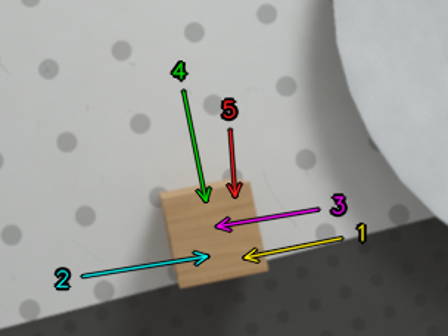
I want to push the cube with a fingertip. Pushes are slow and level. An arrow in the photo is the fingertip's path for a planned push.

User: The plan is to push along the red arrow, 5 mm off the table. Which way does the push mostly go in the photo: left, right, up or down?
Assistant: down

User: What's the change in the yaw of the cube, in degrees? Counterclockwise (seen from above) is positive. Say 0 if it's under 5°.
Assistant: -26
